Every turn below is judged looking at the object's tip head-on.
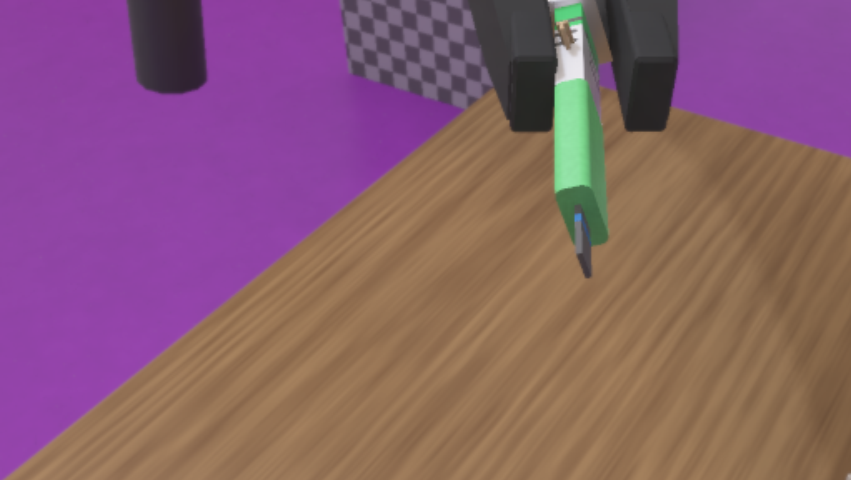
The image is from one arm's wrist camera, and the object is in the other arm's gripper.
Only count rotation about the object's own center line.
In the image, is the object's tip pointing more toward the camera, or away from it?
toward
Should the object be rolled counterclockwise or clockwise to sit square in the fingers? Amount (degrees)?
clockwise, 19.7°
